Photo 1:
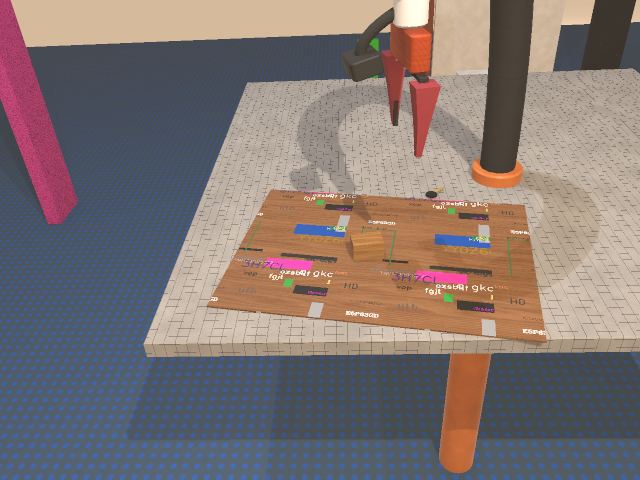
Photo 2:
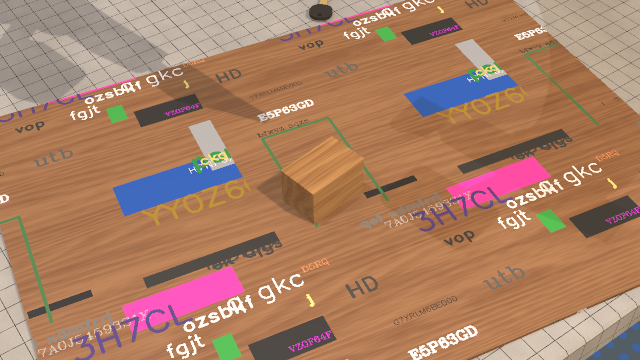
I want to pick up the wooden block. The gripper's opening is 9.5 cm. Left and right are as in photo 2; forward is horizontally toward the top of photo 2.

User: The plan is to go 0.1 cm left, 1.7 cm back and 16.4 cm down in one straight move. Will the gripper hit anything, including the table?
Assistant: No.
